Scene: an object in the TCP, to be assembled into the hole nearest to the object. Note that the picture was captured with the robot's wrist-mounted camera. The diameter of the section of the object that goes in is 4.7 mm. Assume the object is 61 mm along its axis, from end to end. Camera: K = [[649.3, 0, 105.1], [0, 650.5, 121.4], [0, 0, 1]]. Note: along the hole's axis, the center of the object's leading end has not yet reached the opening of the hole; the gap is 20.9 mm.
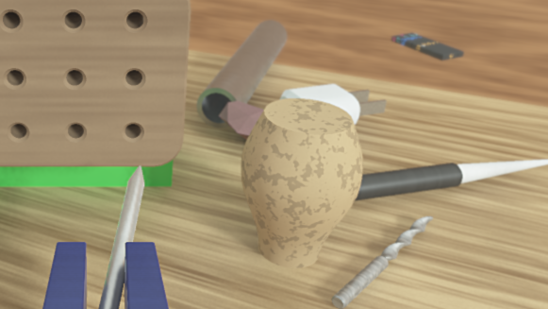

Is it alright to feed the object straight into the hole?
Not yet. Tilt the object's back end 12° right and 12° to the near side, pivoting on its tip. Move the object 1.1 mm left and 0.7 mm to the near side. Then slide it straight in.
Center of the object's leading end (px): (139, 166)
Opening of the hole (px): (133, 132)
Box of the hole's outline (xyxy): [124, 125, 141, 139]
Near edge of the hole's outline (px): (132, 125)
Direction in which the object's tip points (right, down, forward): [0.19, -0.62, 0.77]
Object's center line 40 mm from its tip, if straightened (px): (147, 250)
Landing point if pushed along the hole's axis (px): (136, 134)
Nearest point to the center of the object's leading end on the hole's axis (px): (135, 164)
